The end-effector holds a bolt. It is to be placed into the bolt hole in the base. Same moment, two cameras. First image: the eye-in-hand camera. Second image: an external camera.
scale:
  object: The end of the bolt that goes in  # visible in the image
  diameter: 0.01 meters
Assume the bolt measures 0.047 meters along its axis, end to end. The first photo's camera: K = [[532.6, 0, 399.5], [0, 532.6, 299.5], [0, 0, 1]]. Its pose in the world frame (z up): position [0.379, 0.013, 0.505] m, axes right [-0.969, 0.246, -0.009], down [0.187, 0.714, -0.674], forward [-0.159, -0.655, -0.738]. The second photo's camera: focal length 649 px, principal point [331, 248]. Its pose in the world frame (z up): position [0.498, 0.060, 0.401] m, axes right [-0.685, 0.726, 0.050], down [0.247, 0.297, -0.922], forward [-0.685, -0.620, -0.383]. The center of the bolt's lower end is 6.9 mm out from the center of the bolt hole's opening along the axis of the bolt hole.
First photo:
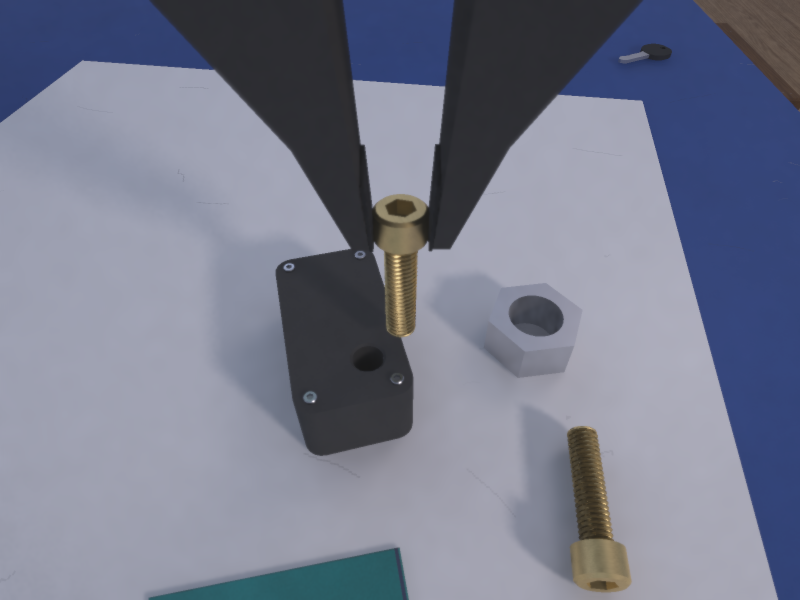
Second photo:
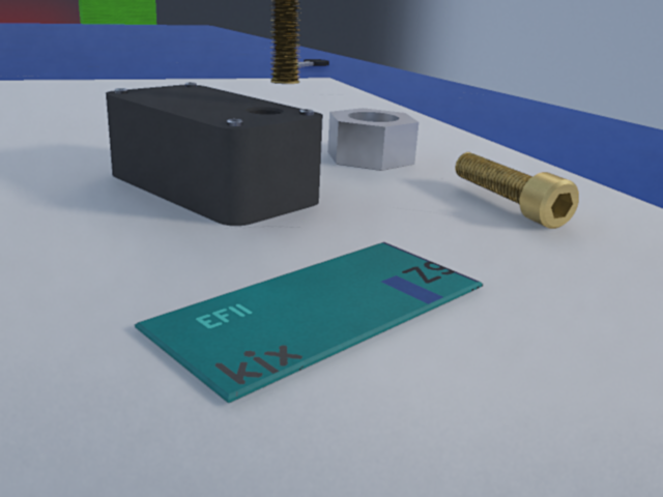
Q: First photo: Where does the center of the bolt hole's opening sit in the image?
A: [367, 357]

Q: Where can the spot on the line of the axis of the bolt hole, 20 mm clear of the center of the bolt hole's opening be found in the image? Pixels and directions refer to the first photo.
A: [364, 318]

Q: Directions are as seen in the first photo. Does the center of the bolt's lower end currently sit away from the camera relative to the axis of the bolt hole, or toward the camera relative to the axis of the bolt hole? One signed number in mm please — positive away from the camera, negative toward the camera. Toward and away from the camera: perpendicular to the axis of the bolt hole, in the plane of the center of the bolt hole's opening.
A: 6

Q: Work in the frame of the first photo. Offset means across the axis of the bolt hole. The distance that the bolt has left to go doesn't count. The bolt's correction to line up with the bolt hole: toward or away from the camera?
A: Toward

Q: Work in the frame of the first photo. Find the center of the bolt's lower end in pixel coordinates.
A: [400, 327]

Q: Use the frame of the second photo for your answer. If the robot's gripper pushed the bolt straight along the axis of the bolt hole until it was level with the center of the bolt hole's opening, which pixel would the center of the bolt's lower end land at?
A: [284, 104]

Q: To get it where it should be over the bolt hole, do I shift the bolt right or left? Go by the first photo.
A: left

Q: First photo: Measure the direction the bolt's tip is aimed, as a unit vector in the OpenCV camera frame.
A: [0.00, 0.72, 0.70]

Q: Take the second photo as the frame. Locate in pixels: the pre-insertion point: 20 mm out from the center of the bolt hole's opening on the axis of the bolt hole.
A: [265, 43]

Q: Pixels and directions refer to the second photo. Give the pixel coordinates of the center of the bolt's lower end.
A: [285, 82]

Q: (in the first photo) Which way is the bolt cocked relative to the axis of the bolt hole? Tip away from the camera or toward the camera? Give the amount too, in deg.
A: Toward, 3.3°

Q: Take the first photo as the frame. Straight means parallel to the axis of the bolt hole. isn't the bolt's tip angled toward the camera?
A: yes

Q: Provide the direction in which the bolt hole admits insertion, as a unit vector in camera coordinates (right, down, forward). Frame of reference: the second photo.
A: [-0.05, 0.92, 0.38]

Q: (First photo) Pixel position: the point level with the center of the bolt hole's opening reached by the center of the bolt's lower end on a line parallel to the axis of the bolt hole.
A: [400, 340]

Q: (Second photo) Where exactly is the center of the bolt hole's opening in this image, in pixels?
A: [264, 110]
